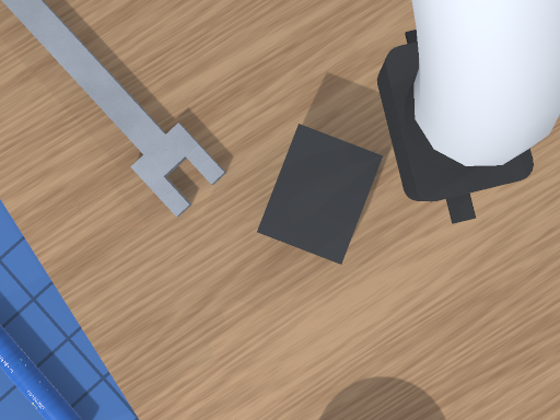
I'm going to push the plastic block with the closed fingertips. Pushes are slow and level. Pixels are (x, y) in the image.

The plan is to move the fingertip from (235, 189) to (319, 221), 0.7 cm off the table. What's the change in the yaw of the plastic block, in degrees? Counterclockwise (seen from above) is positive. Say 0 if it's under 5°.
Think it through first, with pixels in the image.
In the image, it goes mostly right.
The center of mass is at (320, 194).
The push's line passes below the center of mass.
Pushing right, below the center of mass, turns it counterclockwise.
Answer: 46
